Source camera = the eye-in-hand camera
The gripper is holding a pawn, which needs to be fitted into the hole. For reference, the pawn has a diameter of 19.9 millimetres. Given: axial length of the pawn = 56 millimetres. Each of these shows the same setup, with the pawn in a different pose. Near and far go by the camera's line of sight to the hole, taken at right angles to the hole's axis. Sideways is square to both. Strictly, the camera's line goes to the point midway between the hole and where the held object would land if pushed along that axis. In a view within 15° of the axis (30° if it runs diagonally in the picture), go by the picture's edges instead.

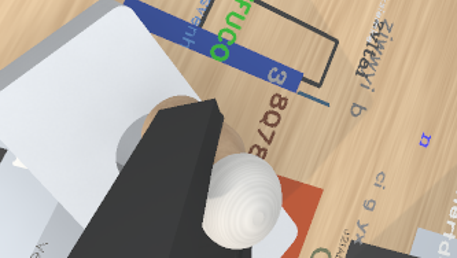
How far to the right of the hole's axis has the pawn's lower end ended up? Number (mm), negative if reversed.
+3.3

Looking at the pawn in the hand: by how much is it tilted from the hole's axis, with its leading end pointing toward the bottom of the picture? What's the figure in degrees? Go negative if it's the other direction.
0.0

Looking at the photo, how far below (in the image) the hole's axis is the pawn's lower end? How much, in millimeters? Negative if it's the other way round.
-8.6

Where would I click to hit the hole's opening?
(154, 148)

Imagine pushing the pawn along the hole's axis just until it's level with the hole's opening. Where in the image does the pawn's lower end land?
(165, 118)

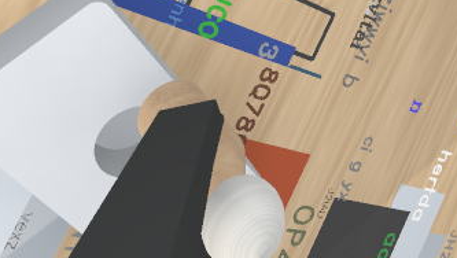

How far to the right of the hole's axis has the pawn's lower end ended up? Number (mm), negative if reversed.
+12.5

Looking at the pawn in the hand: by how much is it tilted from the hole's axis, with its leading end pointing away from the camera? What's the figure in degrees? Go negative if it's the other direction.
-3.5

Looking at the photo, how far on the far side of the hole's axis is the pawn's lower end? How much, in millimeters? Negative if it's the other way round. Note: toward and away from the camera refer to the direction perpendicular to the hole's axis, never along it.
-7.4

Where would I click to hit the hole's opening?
(134, 141)

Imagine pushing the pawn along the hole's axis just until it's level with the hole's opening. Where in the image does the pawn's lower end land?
(165, 99)

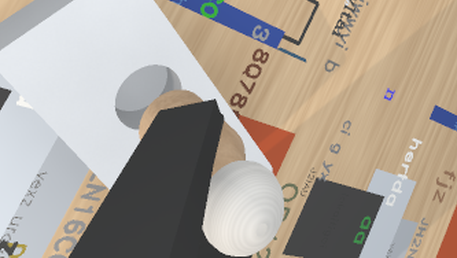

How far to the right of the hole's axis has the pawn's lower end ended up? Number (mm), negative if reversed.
-0.9

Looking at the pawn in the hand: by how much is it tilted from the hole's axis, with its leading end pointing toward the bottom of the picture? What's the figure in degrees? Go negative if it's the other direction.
+3.1

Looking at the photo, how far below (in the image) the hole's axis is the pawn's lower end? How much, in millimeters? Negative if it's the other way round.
-3.2

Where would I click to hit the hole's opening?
(149, 97)

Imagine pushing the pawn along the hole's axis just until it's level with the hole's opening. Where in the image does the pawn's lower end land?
(146, 88)

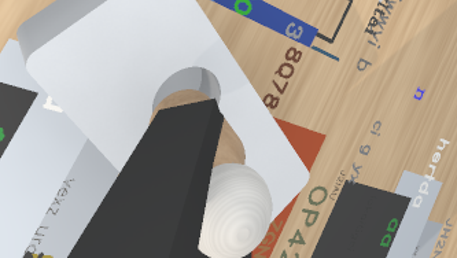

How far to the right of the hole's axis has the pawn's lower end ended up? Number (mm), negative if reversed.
-4.7

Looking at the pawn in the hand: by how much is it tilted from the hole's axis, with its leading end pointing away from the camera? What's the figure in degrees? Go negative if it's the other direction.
+9.4

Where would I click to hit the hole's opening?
(187, 101)

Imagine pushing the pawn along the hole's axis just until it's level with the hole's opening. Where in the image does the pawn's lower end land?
(173, 109)

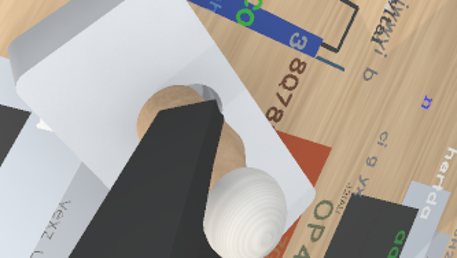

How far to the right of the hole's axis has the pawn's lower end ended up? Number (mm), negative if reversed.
-3.2

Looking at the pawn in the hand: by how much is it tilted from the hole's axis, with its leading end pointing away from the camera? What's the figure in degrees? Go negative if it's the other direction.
0.0

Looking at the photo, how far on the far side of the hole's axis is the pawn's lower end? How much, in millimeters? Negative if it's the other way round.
-5.6

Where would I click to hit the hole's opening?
(188, 120)

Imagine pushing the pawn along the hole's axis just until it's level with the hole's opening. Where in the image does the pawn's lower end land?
(169, 116)

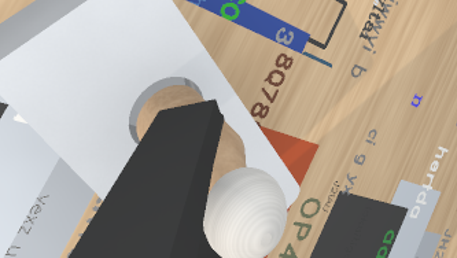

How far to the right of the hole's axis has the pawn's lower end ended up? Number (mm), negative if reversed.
0.0

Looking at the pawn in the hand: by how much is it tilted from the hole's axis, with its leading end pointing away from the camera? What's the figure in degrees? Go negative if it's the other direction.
0.0

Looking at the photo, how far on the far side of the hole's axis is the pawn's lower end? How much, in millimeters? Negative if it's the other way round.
0.0

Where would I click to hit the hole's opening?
(167, 113)

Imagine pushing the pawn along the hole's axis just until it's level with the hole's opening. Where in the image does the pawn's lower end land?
(167, 113)

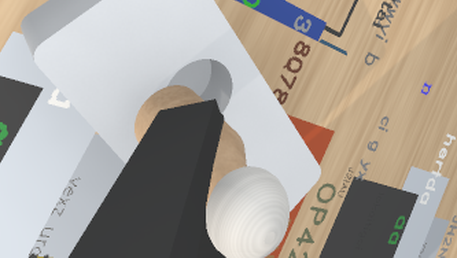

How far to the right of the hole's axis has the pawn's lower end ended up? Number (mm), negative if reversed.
-10.4

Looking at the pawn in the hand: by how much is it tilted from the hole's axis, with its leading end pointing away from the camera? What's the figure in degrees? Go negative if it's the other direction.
-0.6

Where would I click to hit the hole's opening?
(199, 95)

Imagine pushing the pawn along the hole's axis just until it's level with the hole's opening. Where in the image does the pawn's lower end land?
(166, 115)

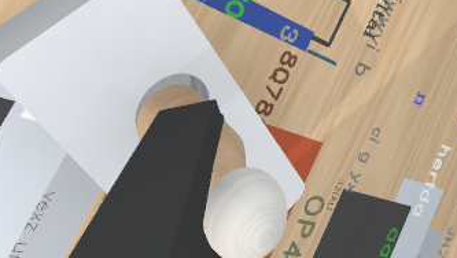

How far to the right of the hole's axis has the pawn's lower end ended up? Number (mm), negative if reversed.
-1.9

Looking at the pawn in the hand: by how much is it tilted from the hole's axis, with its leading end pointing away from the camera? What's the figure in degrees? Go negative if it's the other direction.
0.0

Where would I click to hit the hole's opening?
(174, 110)

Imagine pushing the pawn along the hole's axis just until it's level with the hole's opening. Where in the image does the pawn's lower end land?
(168, 114)
